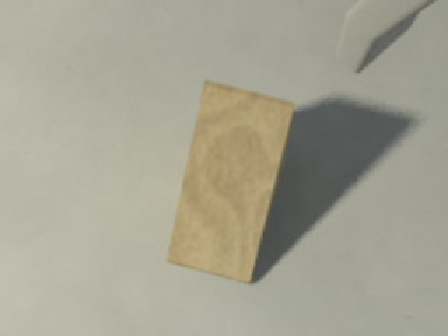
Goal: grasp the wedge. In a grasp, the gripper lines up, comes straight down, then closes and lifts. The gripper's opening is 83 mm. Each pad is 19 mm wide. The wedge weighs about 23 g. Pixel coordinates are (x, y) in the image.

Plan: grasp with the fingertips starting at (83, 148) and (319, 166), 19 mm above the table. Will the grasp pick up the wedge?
Yes
